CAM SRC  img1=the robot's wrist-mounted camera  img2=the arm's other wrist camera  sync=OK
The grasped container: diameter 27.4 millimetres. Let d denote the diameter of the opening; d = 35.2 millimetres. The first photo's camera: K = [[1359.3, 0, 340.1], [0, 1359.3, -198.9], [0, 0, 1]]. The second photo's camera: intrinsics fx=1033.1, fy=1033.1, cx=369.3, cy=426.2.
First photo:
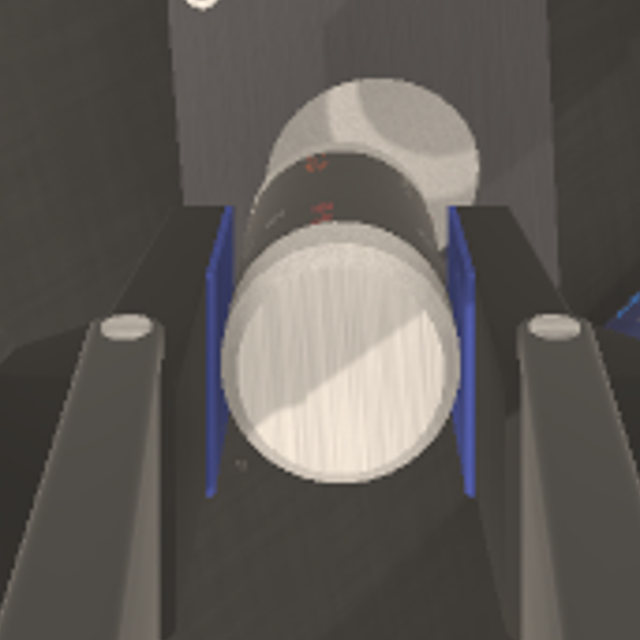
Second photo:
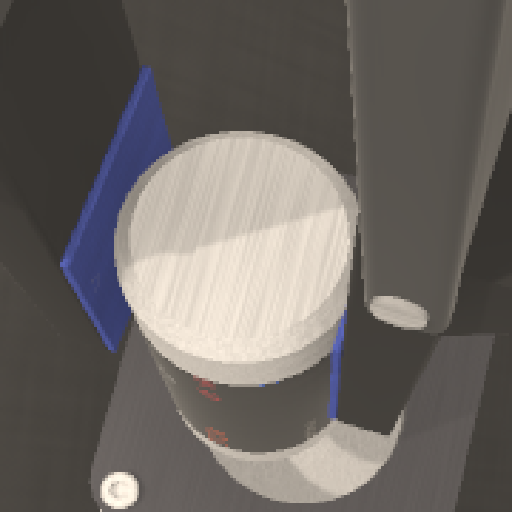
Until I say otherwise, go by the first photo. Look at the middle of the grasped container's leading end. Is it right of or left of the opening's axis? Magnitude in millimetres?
left, 6.9 mm

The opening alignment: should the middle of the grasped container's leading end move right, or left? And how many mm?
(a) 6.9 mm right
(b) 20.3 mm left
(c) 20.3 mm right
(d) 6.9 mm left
a
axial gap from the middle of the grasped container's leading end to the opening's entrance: 14.2 mm
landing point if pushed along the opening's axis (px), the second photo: [262, 391]
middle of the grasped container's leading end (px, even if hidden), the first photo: [340, 229]
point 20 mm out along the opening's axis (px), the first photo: [391, 238]
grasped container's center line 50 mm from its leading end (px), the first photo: [340, 368]
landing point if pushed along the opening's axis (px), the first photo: [332, 191]
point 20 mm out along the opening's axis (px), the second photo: [309, 379]
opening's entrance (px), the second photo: [303, 399]
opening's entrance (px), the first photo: [375, 184]

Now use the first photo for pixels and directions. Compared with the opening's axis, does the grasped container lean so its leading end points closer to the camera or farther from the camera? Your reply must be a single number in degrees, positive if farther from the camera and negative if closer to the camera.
8

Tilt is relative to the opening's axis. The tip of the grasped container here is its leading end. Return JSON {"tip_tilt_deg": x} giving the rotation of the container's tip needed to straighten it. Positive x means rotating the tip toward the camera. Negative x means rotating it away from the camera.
{"tip_tilt_deg": 8}
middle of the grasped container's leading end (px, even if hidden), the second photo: [262, 377]

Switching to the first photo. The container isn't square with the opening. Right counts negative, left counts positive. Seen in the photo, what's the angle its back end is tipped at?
4°

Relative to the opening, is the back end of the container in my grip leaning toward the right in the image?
No
